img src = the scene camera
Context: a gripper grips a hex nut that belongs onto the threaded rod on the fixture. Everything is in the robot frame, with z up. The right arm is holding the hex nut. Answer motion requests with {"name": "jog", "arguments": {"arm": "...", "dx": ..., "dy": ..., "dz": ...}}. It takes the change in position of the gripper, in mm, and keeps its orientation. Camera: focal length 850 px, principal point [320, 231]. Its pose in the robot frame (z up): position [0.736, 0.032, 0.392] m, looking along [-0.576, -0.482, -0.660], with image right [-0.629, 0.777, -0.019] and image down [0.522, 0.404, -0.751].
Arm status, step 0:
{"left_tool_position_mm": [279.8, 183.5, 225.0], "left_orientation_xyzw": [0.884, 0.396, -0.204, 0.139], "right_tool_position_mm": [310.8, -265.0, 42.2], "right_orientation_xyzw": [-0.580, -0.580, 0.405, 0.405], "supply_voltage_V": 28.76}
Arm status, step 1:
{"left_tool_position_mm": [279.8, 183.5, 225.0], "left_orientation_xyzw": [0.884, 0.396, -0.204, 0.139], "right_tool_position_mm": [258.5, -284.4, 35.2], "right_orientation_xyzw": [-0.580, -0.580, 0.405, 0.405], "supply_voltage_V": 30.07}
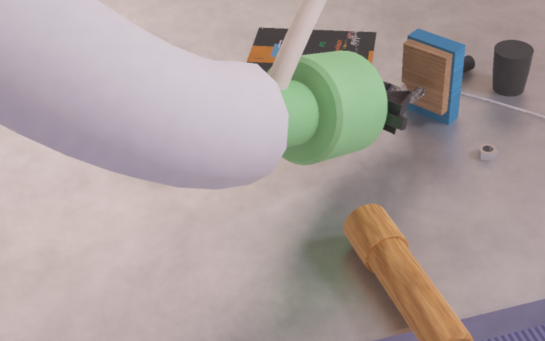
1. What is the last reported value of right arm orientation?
[-0.580, -0.580, 0.405, 0.405]
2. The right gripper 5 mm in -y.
{"name": "jog", "arguments": {"arm": "right", "dx": 0.0, "dy": -5.0, "dz": 0.0}}
